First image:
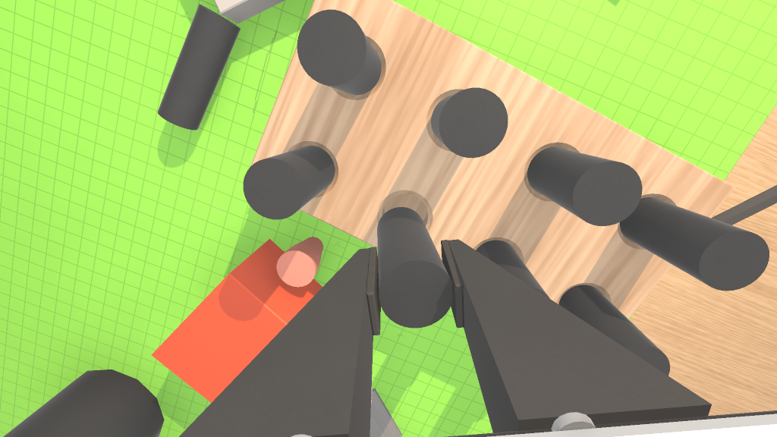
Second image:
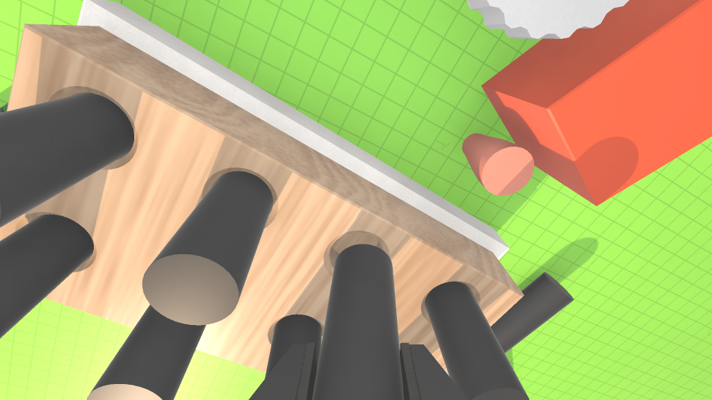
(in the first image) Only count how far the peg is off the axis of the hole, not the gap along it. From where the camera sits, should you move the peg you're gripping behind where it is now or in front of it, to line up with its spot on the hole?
In front
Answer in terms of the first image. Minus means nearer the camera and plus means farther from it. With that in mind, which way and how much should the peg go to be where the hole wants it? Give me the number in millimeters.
-3.0 mm
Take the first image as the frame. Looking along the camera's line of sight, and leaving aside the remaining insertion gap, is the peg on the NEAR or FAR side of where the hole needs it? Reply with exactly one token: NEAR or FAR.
FAR
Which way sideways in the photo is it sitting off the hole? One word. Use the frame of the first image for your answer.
left
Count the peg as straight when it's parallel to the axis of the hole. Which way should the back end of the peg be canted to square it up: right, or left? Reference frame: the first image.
It should be canted left.
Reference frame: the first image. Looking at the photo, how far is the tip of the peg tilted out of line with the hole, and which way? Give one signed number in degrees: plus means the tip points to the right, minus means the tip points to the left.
-6°
